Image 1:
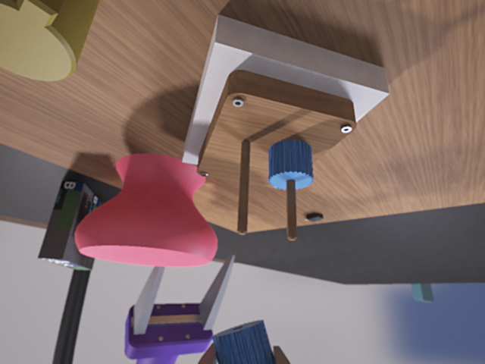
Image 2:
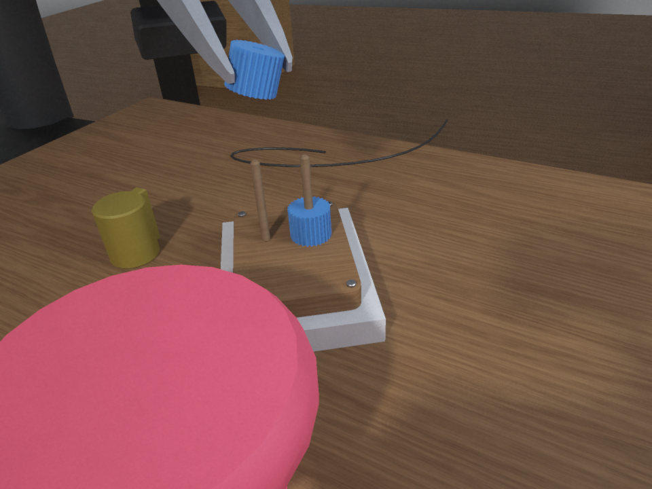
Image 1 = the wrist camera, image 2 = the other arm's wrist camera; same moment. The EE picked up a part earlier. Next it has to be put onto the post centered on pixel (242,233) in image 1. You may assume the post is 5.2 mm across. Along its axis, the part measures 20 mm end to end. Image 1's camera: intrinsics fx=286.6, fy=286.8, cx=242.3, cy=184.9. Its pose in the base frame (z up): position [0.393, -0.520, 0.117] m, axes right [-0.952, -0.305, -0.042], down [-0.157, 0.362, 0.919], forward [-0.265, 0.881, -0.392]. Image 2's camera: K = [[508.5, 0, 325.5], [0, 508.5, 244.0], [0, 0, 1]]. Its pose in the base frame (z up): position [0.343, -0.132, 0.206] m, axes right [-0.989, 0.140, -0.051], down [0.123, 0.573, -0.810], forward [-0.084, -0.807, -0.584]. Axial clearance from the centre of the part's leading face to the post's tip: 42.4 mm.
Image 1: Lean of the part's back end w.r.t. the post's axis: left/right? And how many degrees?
right, 18.4°
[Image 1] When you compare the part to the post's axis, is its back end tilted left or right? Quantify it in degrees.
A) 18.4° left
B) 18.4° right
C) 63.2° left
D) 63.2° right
B
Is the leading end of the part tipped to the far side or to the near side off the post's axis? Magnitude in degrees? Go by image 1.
near side, 2.4°
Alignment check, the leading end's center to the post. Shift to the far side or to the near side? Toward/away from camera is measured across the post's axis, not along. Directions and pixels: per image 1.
near side
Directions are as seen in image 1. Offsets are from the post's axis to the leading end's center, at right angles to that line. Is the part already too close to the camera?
No
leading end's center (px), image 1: (238,328)
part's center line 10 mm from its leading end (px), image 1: (243,351)
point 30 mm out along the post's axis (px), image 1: (239,299)
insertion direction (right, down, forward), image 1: [0.04, -0.92, 0.39]
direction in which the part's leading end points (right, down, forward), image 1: [-0.27, -0.90, 0.34]
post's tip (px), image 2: (254,161)
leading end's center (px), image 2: (250,90)
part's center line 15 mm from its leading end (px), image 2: (256,58)
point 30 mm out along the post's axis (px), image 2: (246,107)
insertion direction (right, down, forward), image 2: [0.05, 0.81, 0.58]
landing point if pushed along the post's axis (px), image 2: (261,169)
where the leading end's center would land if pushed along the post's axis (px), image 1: (241,238)
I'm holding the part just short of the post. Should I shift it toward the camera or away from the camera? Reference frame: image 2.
I should shift it away from the camera.
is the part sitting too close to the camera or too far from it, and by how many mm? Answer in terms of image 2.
too close to the camera, 10.7 mm
